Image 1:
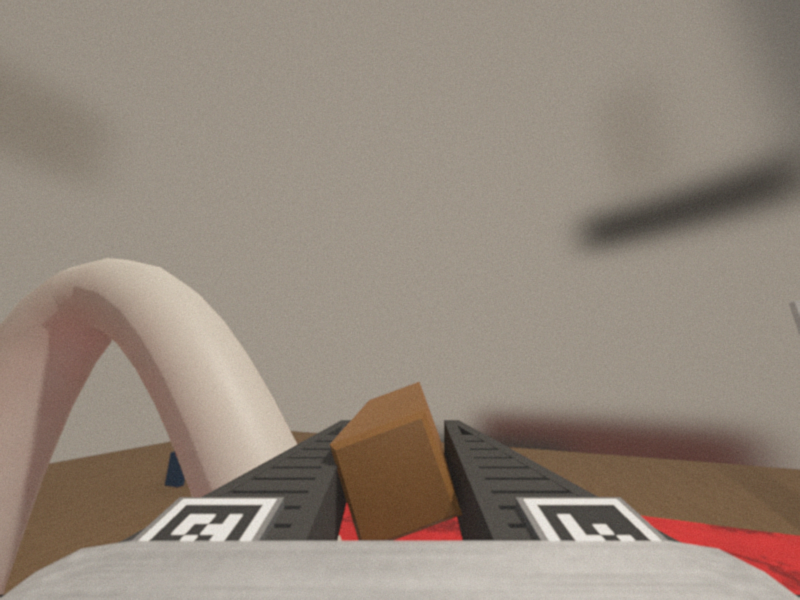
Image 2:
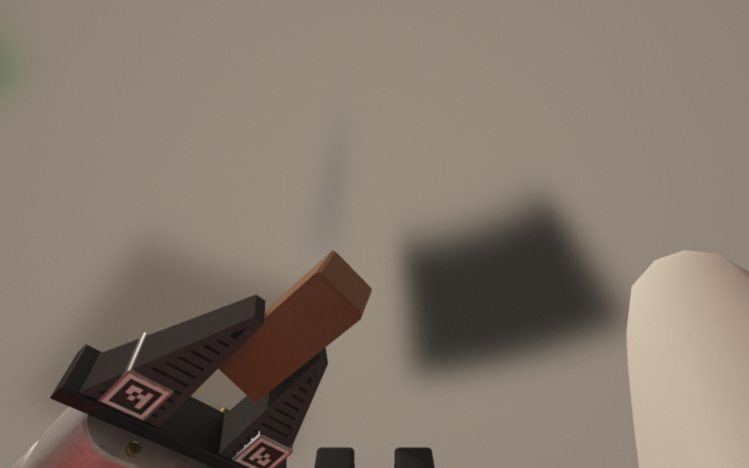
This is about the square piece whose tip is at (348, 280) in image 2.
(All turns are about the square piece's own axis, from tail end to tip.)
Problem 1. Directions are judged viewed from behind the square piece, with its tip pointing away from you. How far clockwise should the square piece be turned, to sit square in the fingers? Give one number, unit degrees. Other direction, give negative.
20
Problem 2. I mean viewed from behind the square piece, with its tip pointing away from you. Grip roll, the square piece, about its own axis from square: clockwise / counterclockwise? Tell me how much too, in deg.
20° counterclockwise
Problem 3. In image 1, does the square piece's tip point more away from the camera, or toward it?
Away
